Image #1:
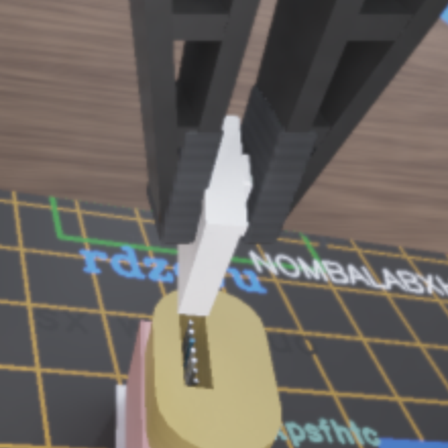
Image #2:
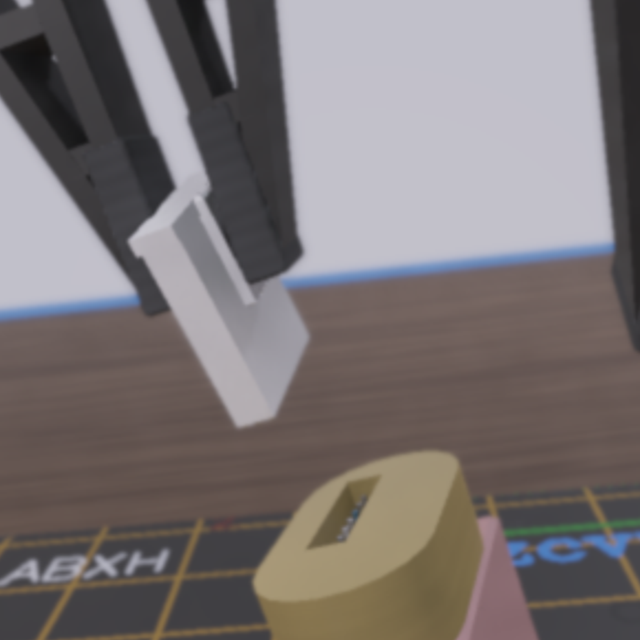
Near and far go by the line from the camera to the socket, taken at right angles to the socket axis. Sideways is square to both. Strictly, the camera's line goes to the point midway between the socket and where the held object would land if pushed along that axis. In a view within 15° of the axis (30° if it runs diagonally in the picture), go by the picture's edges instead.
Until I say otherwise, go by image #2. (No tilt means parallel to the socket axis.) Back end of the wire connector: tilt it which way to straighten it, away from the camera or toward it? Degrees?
Away from the camera, 11.3°

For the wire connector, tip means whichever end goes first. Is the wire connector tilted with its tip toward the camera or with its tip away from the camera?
It's tilted 11.3° with its tip away from the camera.

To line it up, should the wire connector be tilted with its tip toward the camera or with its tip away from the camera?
Tilt it 11.3° with its tip toward the camera.

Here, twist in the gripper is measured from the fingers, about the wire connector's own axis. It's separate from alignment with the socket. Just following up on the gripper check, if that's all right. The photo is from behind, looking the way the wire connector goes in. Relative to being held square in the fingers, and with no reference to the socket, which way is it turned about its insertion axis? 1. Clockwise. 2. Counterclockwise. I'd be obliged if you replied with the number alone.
1

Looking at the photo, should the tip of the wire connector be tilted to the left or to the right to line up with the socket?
To the left.

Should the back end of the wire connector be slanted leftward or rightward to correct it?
It should be slanted rightward.

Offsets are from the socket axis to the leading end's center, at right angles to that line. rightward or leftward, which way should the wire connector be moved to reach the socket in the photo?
rightward

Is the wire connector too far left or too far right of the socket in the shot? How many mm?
Left, 2.8 mm

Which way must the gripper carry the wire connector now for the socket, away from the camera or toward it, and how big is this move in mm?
Toward the camera, 3.7 mm.
